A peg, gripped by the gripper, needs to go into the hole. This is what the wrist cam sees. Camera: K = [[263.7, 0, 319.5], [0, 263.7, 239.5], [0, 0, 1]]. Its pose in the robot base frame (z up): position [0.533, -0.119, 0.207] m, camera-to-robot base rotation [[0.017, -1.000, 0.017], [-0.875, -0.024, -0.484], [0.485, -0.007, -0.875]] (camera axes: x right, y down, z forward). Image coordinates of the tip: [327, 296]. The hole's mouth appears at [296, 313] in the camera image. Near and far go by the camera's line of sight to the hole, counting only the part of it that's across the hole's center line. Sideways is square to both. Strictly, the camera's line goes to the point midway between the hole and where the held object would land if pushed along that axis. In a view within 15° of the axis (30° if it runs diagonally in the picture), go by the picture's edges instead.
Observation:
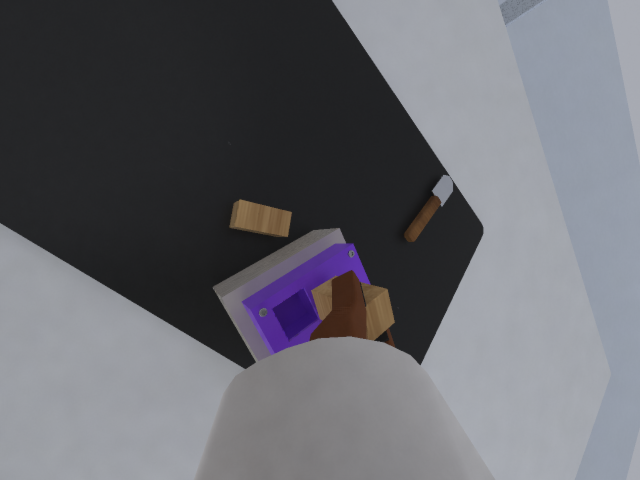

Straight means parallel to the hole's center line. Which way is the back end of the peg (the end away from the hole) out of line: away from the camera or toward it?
Away from the camera

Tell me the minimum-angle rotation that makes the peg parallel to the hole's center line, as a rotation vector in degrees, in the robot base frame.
[-8, 3, 0]

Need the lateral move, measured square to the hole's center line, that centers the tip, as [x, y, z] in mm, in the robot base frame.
[-10.5, 19.1, 0.0]

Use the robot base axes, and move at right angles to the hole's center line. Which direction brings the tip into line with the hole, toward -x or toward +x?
-x

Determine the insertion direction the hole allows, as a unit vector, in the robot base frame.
[0.00, 0.00, -1.00]

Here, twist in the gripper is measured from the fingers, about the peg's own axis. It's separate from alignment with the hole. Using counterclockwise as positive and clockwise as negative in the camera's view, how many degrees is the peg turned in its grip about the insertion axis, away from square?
-18.6°

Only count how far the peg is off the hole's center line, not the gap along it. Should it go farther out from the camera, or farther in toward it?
Farther in toward the camera, 12.4 mm.

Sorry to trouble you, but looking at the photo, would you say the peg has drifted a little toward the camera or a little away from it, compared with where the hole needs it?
away

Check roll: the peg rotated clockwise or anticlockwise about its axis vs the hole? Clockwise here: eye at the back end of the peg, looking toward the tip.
clockwise

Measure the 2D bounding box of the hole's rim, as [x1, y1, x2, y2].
[272, 288, 318, 340]

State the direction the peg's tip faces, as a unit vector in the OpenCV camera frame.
[-0.60, -0.06, 0.80]

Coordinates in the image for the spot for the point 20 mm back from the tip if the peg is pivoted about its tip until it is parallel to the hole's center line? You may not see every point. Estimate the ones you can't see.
[344, 303]

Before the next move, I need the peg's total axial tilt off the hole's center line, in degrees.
8.5

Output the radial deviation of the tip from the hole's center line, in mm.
21.8
